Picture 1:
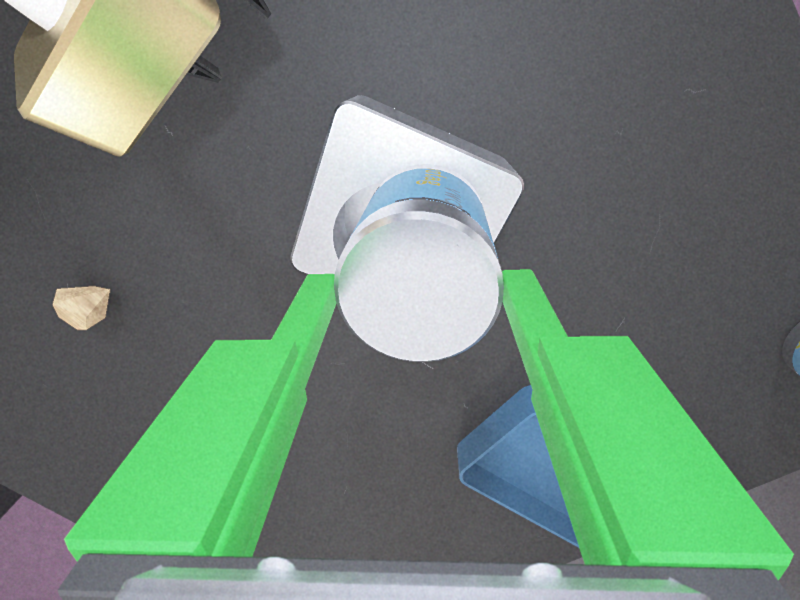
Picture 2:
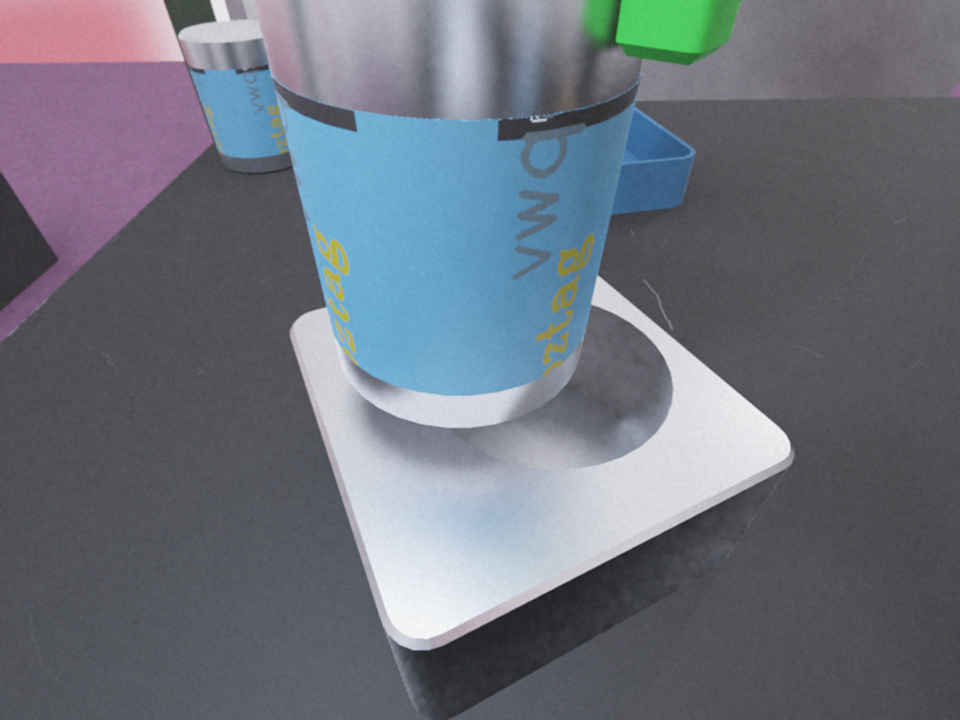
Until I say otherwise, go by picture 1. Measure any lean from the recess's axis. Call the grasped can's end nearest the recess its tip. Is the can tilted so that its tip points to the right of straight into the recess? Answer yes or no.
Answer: yes
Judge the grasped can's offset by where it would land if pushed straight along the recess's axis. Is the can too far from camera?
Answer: No
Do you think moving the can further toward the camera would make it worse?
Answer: Yes
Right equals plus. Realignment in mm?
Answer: -17.4 mm
